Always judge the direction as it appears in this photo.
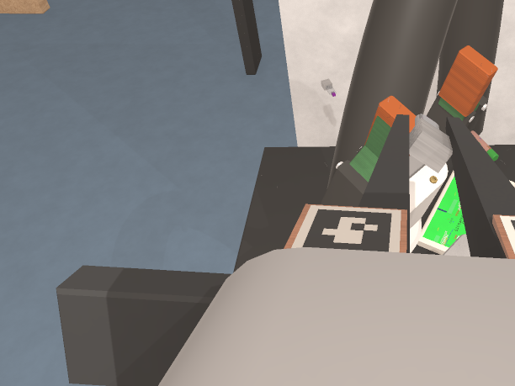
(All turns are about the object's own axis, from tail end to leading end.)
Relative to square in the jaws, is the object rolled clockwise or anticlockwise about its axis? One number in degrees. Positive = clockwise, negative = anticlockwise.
32
